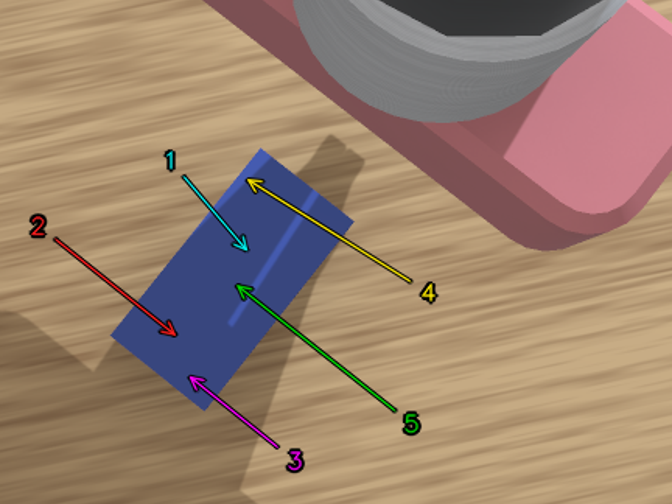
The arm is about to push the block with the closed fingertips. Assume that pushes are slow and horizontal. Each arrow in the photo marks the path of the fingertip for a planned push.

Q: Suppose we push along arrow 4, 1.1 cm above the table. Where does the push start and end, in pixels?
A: From (410, 281) to (248, 180)

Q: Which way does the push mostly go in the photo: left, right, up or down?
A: left

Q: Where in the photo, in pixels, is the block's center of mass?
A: (233, 280)

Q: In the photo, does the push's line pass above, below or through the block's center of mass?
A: Above it

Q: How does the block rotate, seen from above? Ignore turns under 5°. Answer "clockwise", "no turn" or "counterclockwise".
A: counterclockwise
